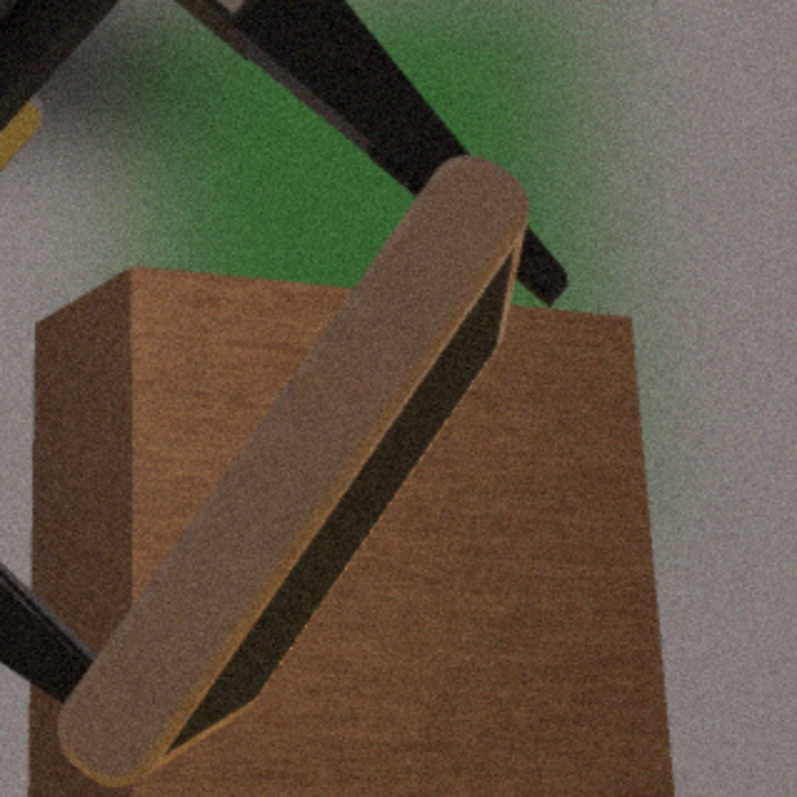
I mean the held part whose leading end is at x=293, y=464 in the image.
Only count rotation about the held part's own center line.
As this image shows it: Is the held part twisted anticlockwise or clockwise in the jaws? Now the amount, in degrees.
anticlockwise, 7 deg
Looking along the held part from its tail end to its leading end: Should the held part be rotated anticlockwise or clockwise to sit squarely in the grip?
anticlockwise
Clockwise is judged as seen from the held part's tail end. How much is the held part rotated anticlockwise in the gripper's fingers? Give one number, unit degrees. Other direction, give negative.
-7
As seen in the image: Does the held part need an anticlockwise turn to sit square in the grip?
no
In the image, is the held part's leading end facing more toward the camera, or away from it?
toward
